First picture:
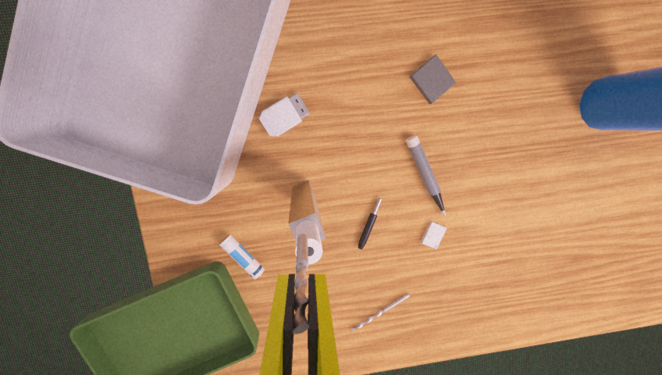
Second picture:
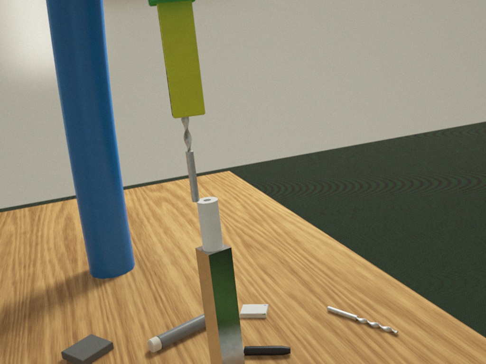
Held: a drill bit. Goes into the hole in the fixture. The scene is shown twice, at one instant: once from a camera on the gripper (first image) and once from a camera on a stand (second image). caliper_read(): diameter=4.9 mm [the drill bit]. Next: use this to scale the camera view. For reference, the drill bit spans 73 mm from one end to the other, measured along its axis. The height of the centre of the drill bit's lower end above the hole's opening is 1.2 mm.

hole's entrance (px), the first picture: (309, 251)
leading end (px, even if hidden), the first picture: (302, 238)
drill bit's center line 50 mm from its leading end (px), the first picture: (301, 286)
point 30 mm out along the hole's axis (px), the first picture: (311, 278)
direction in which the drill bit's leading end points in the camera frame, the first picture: [-0.08, -0.17, 0.98]
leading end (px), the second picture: (195, 201)
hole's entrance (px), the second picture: (207, 200)
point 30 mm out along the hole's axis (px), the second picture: (201, 154)
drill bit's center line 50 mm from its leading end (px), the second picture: (185, 123)
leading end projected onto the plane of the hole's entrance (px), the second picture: (196, 203)
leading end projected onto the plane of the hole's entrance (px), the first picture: (302, 237)
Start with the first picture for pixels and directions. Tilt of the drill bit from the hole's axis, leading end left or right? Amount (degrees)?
right, 1 degree
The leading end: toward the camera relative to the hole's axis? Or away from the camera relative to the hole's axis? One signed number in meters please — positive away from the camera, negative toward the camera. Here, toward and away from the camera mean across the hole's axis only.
-0.0077
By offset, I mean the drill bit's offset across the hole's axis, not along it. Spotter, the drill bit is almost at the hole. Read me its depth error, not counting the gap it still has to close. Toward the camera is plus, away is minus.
+7.7 mm
